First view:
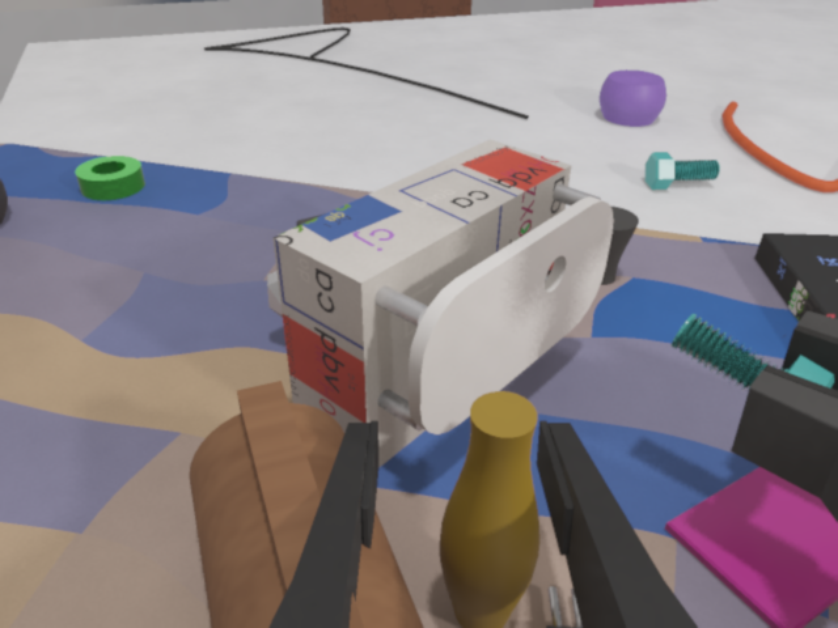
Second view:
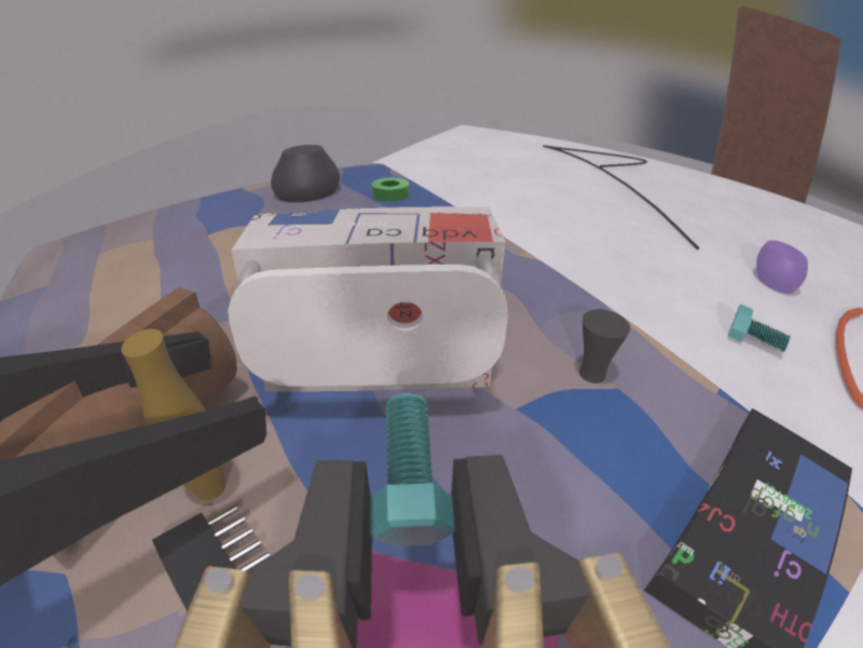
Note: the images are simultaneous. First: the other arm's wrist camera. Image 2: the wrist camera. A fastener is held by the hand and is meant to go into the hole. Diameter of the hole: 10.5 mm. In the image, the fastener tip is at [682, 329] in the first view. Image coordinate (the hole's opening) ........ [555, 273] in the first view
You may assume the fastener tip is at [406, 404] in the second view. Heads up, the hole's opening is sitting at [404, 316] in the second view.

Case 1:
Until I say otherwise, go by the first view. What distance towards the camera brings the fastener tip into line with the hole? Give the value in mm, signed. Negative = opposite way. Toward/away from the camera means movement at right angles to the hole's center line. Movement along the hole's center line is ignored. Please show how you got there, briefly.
The first view: tip at [682, 329], hole at [555, 273]
The second view: tip at [406, 404], hole at [404, 316]
Let g be the gap along the axis, d the offset away from the first view's camera, and s the offset downward in the first view
s ≈ 0.6 mm
In the first view it looks 32.9 mm out along the axis: 0.92 g + 0.4 d = 32.9
In the second view it looks -0.2 mm across the axis (right is positive): 0.83 d - 0.56 s = -0.2
Solving: g = 35.7 mm, d = 0.2 mm
=> 0.2
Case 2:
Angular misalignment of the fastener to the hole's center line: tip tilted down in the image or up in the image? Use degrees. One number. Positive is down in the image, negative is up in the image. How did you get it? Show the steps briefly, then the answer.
Tip at [682, 329]
10 mm back along its center line: [720, 353]
If it were straight, that would be at [723, 346]
The difference has a component of 7.0 px down in the image
At about 4.31 px/mm, that's 7.0 / 4.31 = 1.6 mm
Its back end leans asin(1.6 / 10) = 9° that way, so its tip points up in the image
=> -9
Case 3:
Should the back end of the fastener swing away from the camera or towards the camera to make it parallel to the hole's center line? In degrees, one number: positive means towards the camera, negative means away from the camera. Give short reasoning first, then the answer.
If it were straight, the fastener would be seen about 77° from end-on
It's seen about 84° from end-on
Its back end leans 84 - 77 = 7° away from the camera, so its tip points towards the camera
=> 7
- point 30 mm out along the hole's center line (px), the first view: [660, 317]
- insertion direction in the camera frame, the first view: [-0.75, -0.39, 0.53]
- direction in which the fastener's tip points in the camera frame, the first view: [-0.74, -0.54, 0.40]
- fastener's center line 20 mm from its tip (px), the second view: [409, 481]
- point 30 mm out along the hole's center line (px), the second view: [406, 385]
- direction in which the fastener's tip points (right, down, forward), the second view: [-0.06, -0.73, 0.68]
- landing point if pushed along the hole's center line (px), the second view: [404, 318]
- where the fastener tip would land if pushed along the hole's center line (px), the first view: [554, 276]
